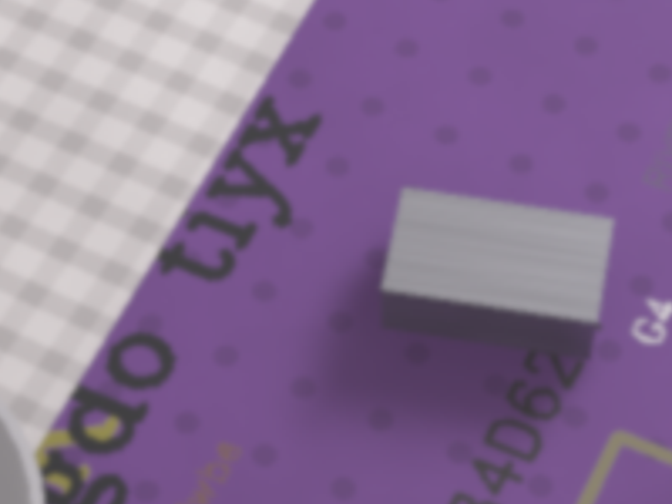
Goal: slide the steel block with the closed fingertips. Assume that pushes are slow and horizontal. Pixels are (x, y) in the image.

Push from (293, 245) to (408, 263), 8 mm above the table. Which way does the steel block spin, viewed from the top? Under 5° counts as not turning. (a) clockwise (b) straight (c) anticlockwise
b
